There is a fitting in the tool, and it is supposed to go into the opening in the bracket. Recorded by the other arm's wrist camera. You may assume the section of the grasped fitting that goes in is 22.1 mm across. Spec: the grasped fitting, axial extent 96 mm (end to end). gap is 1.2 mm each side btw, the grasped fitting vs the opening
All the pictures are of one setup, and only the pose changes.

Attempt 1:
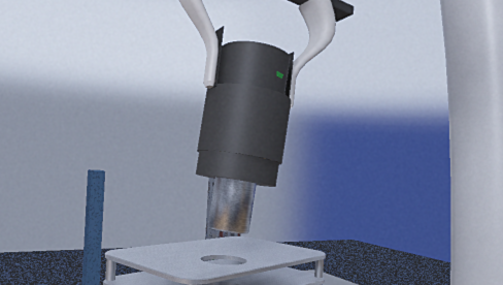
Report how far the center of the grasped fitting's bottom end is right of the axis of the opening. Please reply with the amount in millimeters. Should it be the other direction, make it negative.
1.3

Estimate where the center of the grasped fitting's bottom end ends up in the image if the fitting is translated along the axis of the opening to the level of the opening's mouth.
(226, 258)

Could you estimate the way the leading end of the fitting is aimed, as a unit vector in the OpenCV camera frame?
[-0.15, 0.99, -0.05]

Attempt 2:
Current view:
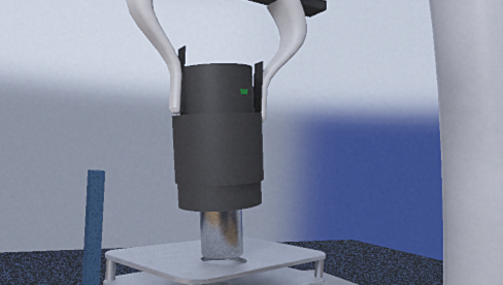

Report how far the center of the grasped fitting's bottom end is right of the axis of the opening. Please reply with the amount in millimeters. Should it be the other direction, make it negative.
-1.0

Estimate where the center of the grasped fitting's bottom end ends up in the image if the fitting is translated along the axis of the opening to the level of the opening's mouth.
(222, 259)

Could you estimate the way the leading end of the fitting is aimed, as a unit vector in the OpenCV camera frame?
[0.04, 0.99, 0.10]

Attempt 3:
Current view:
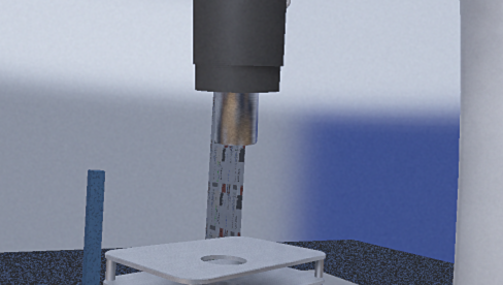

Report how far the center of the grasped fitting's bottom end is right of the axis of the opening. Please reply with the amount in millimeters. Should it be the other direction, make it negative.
2.9

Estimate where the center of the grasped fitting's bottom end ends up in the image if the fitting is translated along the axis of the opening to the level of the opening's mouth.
(229, 259)

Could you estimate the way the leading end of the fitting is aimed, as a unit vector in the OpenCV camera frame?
[-0.02, 0.97, 0.23]

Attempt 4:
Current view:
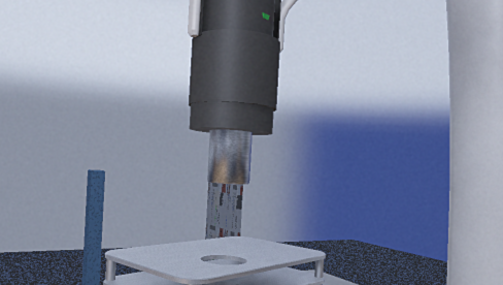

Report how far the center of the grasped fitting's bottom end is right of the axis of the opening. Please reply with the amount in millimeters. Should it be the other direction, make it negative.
0.0

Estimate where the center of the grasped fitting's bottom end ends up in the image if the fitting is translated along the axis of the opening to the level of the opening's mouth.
(223, 259)

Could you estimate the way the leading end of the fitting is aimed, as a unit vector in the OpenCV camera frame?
[-0.06, 1.00, 0.02]

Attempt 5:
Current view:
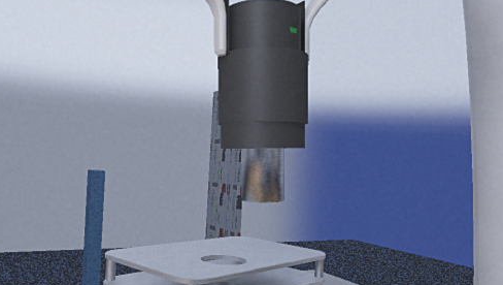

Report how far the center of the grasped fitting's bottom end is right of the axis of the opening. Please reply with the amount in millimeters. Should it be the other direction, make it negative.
18.5

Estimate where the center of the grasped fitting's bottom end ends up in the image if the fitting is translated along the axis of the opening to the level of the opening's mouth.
(259, 262)

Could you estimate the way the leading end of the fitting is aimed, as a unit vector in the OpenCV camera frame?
[0.01, 1.00, 0.05]
